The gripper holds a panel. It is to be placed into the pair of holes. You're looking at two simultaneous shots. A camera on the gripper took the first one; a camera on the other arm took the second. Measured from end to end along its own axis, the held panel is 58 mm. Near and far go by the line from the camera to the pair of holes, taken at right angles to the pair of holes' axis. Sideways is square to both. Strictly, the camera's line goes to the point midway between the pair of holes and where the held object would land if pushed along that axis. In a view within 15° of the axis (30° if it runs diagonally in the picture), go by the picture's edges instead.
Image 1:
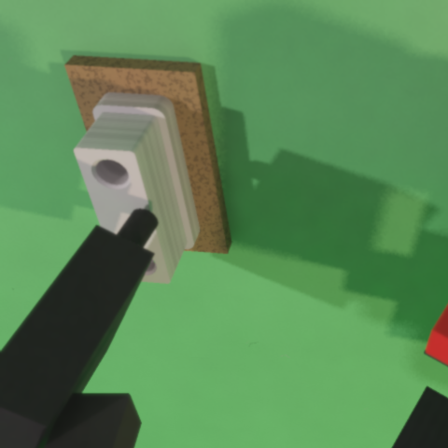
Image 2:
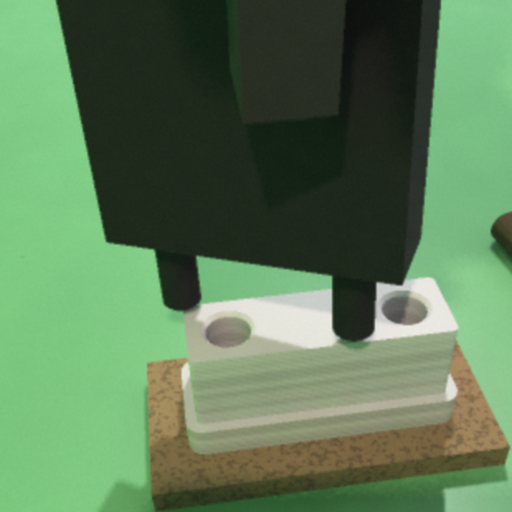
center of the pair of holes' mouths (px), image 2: (317, 317)
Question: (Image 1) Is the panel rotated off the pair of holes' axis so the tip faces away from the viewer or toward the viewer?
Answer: toward
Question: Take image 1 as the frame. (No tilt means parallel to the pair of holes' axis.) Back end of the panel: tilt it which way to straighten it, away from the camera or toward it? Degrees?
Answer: Toward the camera, 3°
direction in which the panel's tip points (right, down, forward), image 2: [0.07, 0.80, 0.59]
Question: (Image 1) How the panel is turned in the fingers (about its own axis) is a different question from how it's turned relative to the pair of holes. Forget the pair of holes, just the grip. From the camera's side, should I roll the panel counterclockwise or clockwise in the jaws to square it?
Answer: counterclockwise
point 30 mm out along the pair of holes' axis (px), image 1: (74, 313)
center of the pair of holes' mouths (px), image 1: (126, 221)
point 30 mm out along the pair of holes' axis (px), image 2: (320, 165)
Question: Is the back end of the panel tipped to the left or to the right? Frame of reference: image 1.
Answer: left
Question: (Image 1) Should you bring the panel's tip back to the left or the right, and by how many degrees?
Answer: The left, 5°
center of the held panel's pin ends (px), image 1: (130, 251)
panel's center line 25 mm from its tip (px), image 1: (80, 326)
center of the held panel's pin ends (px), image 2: (264, 315)
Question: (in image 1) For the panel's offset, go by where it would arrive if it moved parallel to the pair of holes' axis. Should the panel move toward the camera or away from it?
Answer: toward
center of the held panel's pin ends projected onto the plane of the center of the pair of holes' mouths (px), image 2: (264, 323)
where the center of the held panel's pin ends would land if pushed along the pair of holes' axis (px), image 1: (133, 246)
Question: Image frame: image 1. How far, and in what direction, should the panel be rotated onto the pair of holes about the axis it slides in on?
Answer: 28 degrees counterclockwise
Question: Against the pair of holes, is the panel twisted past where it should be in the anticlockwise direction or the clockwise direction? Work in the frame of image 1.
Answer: clockwise
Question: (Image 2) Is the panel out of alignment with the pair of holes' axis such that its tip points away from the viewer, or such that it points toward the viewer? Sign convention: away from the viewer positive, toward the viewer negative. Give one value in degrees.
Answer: -6
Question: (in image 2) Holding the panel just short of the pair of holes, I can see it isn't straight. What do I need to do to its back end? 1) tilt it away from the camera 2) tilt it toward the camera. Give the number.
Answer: 2
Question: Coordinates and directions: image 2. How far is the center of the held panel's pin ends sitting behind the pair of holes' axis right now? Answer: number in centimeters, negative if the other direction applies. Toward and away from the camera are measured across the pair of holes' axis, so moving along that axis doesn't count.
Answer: -0.13
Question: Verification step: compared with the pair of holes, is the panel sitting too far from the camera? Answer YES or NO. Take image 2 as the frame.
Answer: NO
